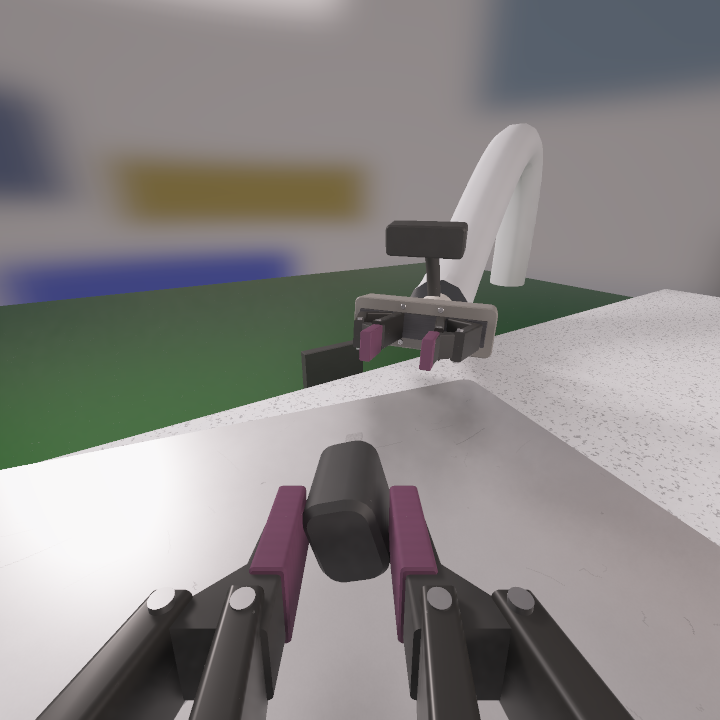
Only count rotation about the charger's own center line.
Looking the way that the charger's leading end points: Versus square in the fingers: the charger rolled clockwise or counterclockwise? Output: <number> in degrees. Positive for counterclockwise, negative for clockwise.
16
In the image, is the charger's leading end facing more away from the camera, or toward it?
away
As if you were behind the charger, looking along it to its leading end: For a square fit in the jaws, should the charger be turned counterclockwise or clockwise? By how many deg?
clockwise, 16°
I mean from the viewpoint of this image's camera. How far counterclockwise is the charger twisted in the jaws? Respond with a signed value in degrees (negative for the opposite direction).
16
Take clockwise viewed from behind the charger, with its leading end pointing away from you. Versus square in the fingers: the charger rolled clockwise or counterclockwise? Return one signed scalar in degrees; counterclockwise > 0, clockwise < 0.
16
